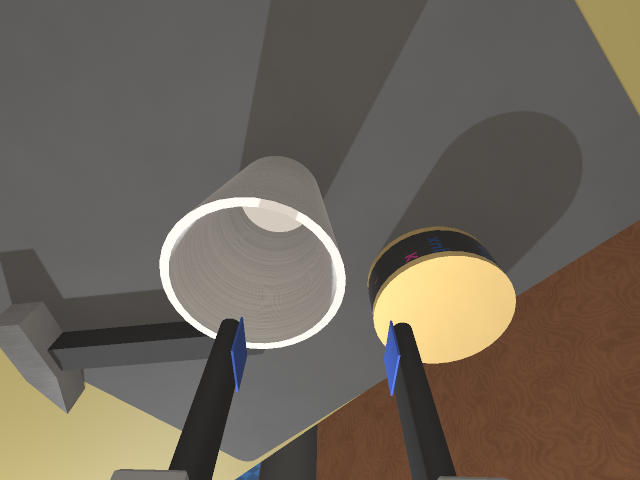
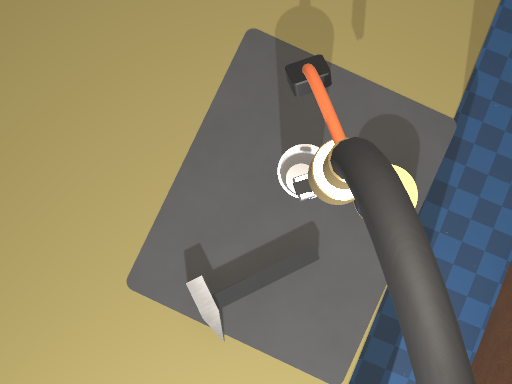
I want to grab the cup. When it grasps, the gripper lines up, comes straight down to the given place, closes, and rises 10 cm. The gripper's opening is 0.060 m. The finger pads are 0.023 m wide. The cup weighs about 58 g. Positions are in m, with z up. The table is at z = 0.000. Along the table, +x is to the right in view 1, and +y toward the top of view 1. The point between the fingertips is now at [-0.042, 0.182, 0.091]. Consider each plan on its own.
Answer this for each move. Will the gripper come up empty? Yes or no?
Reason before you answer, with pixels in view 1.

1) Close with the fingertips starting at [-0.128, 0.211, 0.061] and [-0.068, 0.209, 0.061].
Open fingertips: [129, 242] and [260, 246]
Their height above the table: 0.061 m
Way in: clear.
The fingers overlap it by 0.026 m from their tips.
Width at the pads: 0.008 m
Once gripped, the pads press on it about 10° from head-on.
Weight: about 58 g
Center of mass: [268, 228], 0.033 m horizontally from the middle of where it's gripped
The pads can hold that.
Answer: No

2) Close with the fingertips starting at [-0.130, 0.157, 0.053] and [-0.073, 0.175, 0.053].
Open fingertips: [157, 320] and [257, 294]
Their height above the table: 0.053 m
Way in: a finger hits the cup at [248, 347].
Answer: Yes

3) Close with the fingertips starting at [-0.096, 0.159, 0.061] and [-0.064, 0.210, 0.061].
Open fingertips: [214, 328] and [268, 246]
Their height above the table: 0.061 m
Way in: clear.
The fingers overlap it by 0.026 m from their tips.
Width at the pads: 0.006 m
Once gripped, the pads press on it about 10° from head-on.
Weight: about 58 g
Center of mass: [268, 228], 0.033 m horizontally from the middle of where it's gripped
The pads can hold that.
Answer: No

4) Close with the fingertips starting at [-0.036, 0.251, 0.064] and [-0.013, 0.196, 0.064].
Open fingertips: [332, 160] and [379, 275]
Their height above the table: 0.064 m
Way in: clear.
The fingers overlap it by 0.023 m from their tips.
They meet a corner or a slope.
That's too steep for friction to hold.
Answer: Yes

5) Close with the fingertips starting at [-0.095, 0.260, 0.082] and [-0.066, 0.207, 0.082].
Open fingertips: [158, 150] and [256, 277]
Their height above the table: 0.082 m
Way in: clear.
The fingers overlap it by 0.005 m from their tips.
Width at the pads: 0.006 m
Once gripped, the pads press on it about 10° from head-on.
Weight: about 58 g
Center of mass: [268, 228], 0.034 m horizontally from the middle of where it's gripped
The pads can hold that.
Answer: No
